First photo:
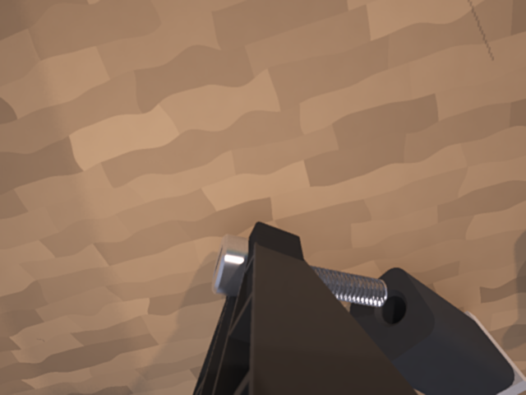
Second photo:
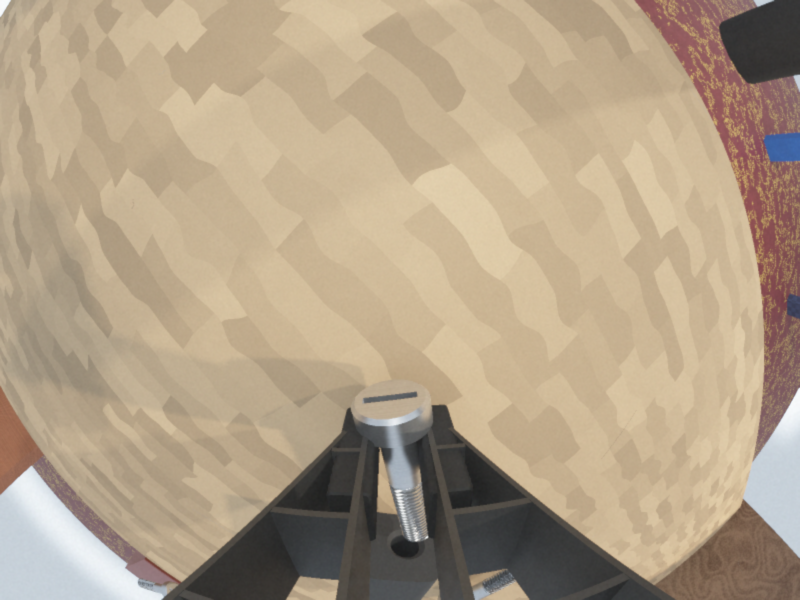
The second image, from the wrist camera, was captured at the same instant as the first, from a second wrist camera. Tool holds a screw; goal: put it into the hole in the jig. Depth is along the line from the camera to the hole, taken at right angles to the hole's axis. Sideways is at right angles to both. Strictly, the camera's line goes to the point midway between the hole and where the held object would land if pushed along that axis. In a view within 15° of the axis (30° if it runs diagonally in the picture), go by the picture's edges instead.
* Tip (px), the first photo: [379, 293]
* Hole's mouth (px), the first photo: [390, 307]
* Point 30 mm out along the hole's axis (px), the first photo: [341, 276]
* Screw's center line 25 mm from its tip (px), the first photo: [325, 283]
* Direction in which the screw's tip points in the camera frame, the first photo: [0.95, 0.23, 0.19]
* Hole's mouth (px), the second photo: [406, 543]
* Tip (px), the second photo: [416, 531]
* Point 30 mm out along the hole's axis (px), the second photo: [425, 503]
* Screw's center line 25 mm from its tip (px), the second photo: [409, 496]
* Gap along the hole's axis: 9.0 mm
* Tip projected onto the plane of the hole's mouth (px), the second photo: [411, 542]
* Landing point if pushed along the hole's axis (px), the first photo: [393, 302]
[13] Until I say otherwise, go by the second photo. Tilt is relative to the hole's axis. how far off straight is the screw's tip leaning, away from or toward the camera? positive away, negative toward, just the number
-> +10°
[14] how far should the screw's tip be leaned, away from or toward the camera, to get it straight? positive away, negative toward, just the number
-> -10°
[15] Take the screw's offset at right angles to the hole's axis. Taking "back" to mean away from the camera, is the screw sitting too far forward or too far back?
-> too far back
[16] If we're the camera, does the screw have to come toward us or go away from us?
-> toward us
